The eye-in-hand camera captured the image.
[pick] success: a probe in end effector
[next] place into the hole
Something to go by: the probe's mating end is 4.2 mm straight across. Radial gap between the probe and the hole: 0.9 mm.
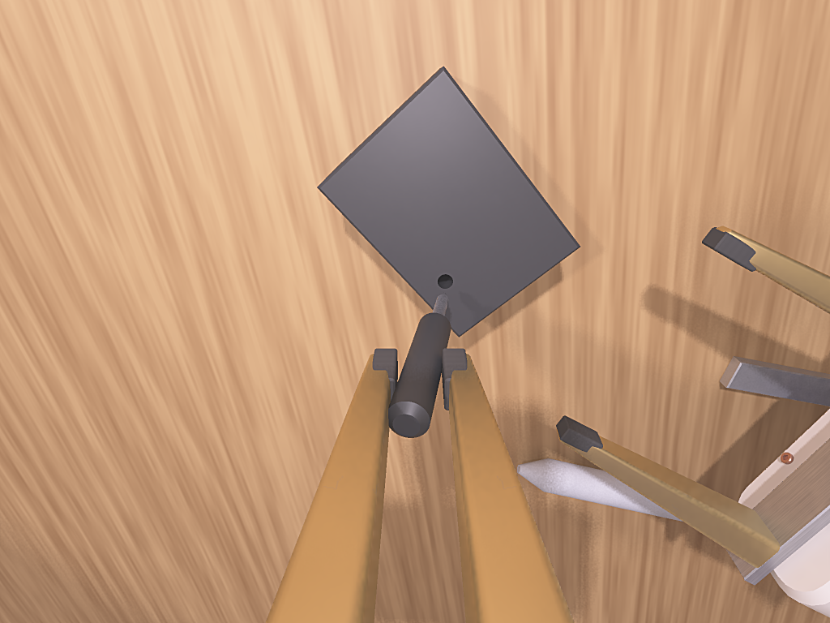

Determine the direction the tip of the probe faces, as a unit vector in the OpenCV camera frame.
[0.16, -0.42, 0.89]
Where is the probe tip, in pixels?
(444, 293)
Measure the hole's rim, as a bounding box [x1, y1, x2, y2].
[437, 274, 453, 288]
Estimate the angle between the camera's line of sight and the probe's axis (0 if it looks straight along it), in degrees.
24
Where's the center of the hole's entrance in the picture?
(445, 281)
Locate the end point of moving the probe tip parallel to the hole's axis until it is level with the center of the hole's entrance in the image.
(443, 281)
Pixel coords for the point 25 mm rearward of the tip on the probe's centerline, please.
(435, 324)
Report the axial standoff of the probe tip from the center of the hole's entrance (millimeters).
11.8
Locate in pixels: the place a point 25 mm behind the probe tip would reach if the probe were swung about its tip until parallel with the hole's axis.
(448, 324)
